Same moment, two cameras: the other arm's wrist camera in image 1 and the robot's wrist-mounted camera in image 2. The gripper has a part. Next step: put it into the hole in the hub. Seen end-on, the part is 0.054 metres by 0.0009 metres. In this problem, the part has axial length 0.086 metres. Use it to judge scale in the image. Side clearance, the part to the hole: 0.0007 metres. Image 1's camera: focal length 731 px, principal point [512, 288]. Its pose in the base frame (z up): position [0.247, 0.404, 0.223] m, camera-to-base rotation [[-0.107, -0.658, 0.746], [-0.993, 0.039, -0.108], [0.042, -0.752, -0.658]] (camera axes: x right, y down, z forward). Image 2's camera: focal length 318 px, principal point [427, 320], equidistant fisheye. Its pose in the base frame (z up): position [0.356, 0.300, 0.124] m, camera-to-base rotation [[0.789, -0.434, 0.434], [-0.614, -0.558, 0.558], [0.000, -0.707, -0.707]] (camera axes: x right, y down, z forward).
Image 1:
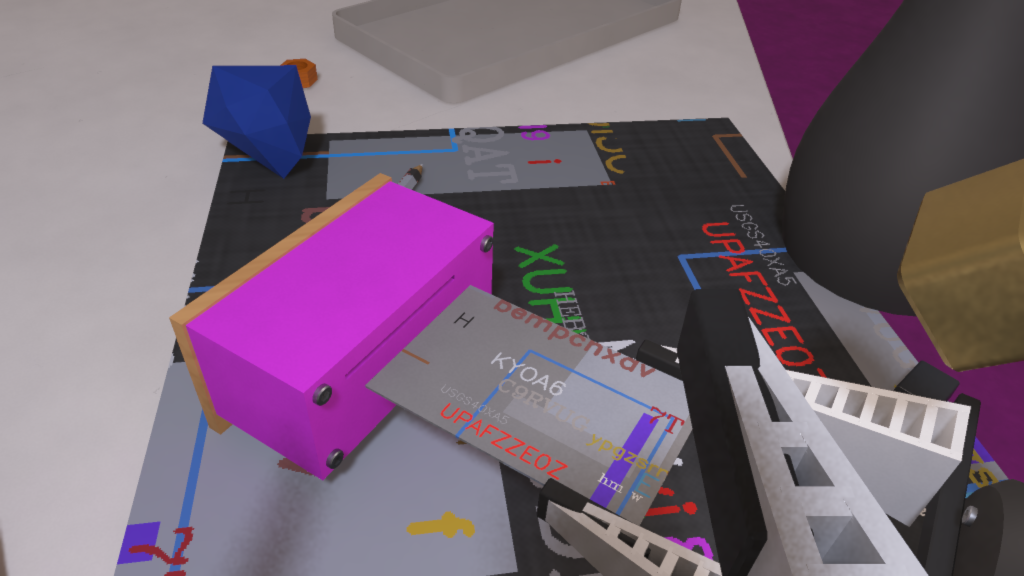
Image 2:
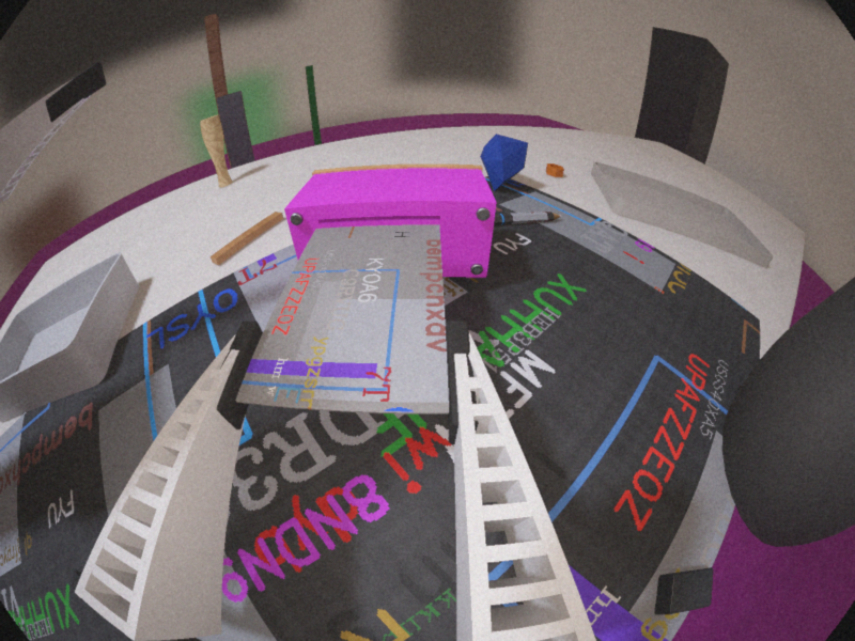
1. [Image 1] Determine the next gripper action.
It's lined up and straight, so push it straight in.
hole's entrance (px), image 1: [404, 323]
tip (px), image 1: [421, 332]
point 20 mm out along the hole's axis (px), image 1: [456, 348]
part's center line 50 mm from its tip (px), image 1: [560, 401]
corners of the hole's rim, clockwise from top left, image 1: [345, 375], [454, 274], [454, 279], [346, 380]
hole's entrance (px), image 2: [377, 218]
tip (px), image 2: [376, 226]
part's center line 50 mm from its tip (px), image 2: [355, 305]
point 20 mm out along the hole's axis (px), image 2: [370, 241]
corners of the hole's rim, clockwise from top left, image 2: [318, 219], [440, 215], [439, 220], [319, 224]
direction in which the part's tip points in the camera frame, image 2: [0.00, -0.71, 0.70]
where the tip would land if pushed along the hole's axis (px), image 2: [378, 219]
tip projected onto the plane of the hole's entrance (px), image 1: [404, 324]

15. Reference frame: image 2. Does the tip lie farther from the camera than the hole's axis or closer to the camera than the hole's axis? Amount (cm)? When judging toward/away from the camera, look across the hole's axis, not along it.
farther, 0.03 cm

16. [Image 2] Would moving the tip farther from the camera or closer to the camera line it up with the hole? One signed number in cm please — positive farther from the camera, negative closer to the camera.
-0.03
